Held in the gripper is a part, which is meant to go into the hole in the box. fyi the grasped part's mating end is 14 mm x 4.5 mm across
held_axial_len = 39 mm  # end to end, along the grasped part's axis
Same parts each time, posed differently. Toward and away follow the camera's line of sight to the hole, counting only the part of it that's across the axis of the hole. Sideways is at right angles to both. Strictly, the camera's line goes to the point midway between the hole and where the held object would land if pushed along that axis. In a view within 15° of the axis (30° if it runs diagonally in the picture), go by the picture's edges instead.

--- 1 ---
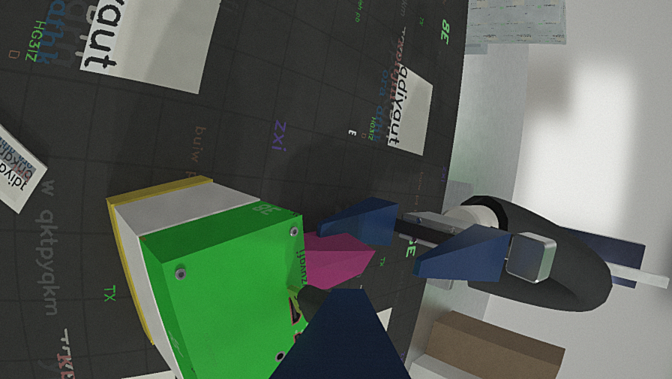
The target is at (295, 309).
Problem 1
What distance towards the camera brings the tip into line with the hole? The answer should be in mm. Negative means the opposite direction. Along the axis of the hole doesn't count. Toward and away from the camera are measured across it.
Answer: -6.2
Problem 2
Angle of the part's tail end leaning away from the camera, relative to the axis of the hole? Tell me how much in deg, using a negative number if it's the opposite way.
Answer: -4
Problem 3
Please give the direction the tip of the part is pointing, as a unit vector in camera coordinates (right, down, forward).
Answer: [-0.71, -0.08, 0.70]

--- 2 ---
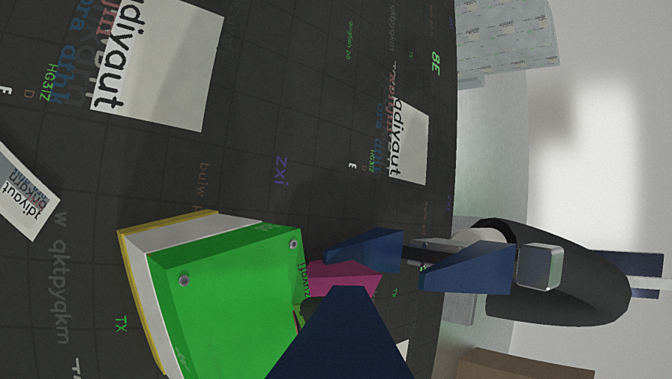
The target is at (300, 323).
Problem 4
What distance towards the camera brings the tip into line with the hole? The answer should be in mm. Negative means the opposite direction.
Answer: -3.5
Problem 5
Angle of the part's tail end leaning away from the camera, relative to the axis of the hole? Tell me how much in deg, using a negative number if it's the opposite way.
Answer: -13
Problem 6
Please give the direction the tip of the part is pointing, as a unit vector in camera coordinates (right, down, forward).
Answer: [-0.63, 0.27, 0.73]

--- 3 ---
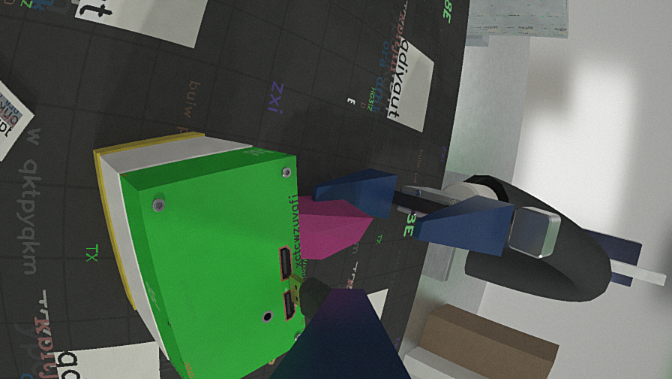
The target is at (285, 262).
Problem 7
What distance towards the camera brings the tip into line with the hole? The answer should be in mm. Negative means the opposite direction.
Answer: 10.3
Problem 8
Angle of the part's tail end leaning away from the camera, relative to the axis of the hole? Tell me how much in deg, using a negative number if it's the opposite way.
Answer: 2
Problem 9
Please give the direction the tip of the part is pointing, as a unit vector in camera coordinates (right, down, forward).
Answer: [-0.72, -0.26, 0.64]

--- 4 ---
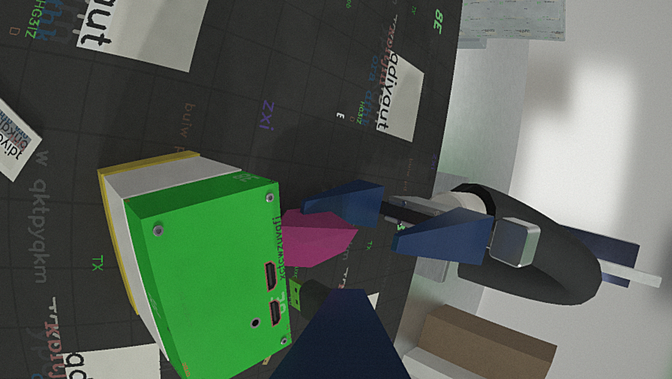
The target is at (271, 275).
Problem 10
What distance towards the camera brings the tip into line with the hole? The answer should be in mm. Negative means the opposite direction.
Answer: 0.0
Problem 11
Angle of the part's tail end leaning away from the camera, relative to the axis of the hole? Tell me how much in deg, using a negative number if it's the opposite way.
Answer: 0
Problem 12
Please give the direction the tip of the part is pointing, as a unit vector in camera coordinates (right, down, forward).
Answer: [-0.72, -0.20, 0.66]

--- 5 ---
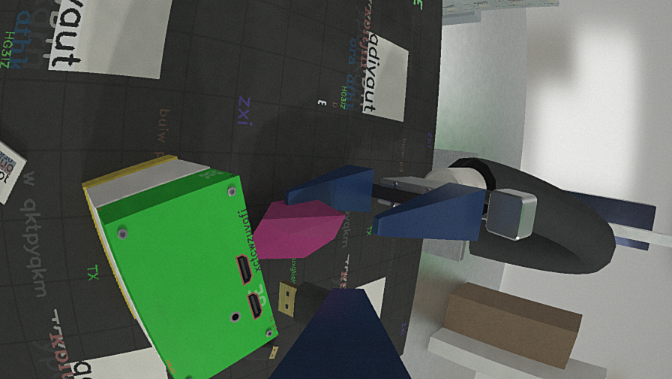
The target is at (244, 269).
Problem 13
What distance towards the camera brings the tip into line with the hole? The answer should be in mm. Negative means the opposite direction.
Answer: 1.9
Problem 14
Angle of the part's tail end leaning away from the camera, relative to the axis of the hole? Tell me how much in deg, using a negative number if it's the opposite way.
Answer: 17
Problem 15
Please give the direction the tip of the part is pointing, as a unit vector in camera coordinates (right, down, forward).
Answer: [-0.88, -0.22, 0.42]

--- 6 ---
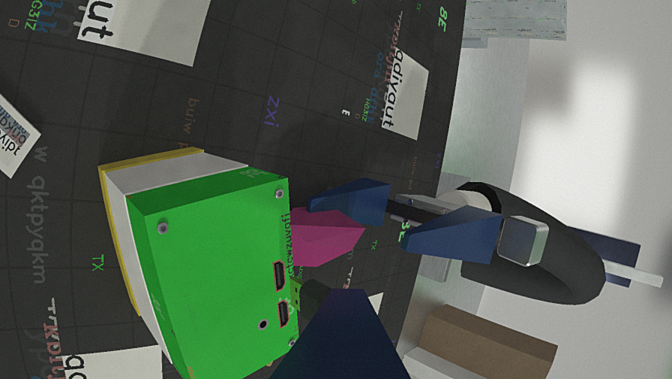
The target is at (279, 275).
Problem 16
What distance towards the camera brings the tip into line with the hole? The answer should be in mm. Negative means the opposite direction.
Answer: 2.3
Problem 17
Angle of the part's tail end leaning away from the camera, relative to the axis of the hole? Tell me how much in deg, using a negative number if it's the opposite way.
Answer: 0
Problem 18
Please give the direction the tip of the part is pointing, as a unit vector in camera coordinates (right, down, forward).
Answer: [-0.72, -0.20, 0.66]

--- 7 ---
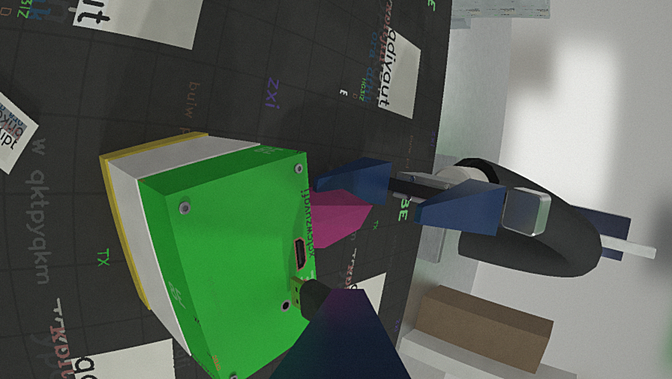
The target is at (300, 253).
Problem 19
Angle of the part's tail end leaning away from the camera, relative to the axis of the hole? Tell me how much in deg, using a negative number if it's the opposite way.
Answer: -2
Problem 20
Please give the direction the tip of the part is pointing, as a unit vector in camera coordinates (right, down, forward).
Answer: [-0.71, -0.21, 0.67]

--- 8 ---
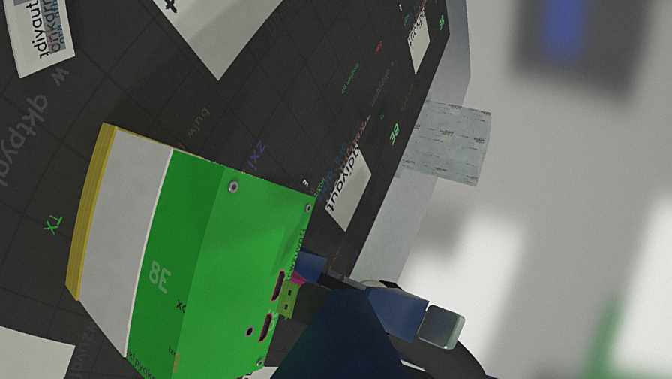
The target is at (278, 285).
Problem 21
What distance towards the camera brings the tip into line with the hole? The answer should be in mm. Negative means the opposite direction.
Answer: -9.8
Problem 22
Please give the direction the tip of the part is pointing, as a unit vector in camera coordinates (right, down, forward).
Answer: [-0.88, -0.18, 0.45]
